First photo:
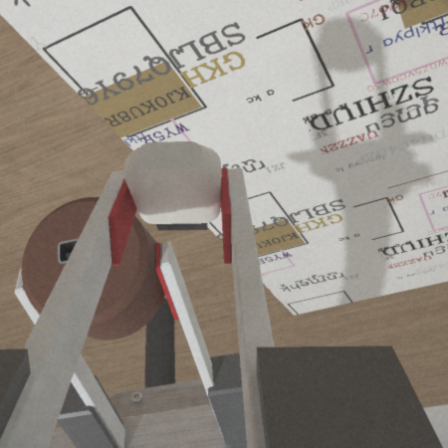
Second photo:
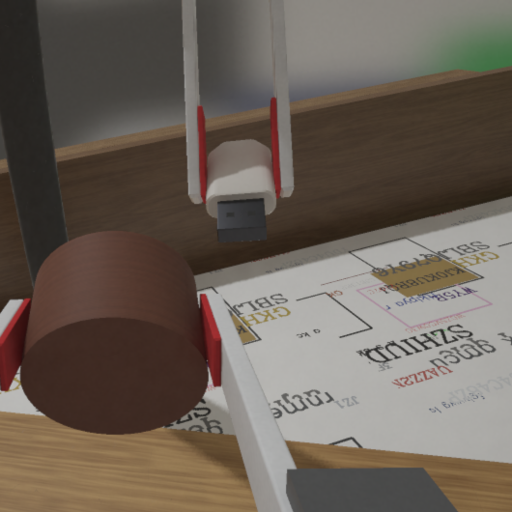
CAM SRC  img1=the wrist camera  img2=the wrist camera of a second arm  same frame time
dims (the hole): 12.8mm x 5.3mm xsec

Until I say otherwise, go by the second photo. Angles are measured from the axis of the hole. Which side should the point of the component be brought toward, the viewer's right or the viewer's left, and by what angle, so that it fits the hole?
The viewer's right, 8°
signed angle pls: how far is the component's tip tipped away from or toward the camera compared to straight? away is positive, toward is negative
+2°
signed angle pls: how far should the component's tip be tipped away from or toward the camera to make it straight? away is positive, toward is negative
-2°
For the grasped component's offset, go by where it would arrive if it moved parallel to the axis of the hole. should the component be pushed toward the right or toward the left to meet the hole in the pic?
toward the left
